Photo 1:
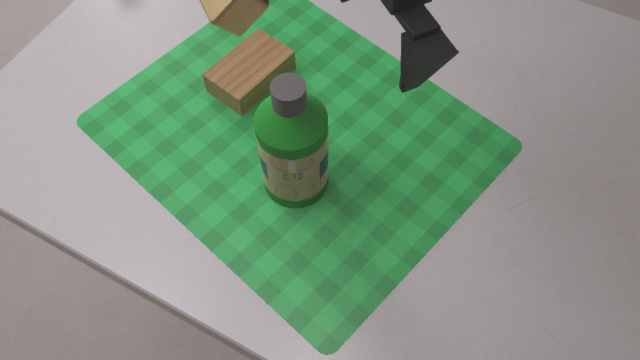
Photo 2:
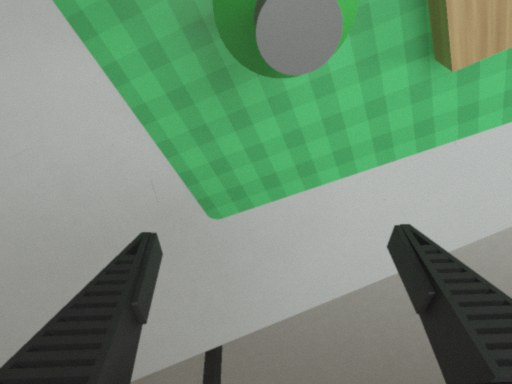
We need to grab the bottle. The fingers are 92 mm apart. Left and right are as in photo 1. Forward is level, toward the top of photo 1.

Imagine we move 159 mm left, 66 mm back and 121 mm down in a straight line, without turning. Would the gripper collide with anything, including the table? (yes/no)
no
